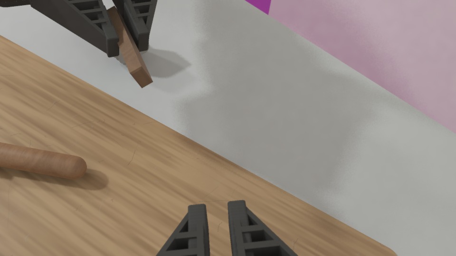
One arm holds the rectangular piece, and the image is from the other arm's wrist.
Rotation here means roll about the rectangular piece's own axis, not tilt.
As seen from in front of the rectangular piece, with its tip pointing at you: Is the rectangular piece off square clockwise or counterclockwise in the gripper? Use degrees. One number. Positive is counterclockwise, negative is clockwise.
27

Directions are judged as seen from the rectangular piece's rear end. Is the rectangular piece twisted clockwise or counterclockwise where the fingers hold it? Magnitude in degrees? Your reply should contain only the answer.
Clockwise, 27°

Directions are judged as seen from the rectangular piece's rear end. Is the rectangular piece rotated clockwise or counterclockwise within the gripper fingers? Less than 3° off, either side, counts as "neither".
Clockwise

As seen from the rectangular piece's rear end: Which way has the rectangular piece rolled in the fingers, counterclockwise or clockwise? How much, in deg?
Clockwise, 27°
